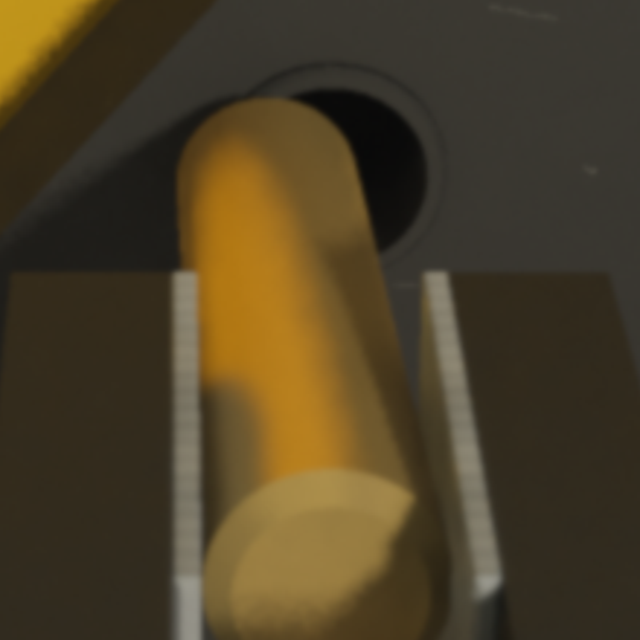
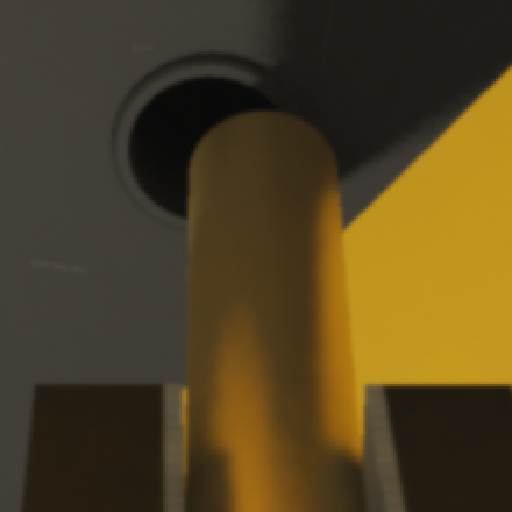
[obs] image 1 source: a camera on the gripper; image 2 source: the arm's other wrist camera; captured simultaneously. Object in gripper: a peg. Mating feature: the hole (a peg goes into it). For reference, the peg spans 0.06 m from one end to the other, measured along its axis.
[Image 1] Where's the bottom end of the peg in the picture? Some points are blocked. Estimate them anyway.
[265, 177]

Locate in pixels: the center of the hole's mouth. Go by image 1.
[329, 179]

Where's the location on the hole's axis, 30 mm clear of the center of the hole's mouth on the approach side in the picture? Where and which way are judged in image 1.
[360, 392]

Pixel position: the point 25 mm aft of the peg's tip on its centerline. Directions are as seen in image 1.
[287, 317]

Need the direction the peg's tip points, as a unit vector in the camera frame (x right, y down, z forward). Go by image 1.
[-0.02, -0.27, 0.96]

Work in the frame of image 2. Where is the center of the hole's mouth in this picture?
[209, 150]

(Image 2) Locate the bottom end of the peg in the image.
[263, 166]

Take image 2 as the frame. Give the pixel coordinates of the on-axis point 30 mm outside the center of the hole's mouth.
[213, 341]

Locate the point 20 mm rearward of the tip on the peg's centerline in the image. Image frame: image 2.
[268, 310]

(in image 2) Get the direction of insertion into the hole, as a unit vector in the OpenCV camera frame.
[0.01, -0.45, 0.89]

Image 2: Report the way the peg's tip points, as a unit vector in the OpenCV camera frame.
[0.02, -0.52, 0.85]

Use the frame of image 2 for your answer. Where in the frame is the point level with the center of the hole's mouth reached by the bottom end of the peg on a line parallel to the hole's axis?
[262, 159]

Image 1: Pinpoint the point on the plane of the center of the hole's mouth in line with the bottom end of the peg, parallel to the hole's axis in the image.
[264, 168]

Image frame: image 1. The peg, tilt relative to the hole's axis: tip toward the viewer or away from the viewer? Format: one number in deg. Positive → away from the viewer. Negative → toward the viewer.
5

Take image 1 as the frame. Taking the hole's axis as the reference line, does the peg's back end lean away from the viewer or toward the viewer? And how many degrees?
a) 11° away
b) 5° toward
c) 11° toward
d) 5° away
b

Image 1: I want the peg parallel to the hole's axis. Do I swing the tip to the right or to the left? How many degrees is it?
1° right

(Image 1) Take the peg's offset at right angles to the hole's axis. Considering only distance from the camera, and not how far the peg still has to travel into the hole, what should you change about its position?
Move it farther from the camera

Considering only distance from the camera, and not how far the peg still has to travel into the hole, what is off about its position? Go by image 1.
It is too close to the camera

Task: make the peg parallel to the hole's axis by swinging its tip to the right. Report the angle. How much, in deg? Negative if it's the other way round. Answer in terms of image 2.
-1

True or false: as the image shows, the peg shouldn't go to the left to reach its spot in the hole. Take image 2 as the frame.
False

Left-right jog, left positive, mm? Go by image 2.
4 mm
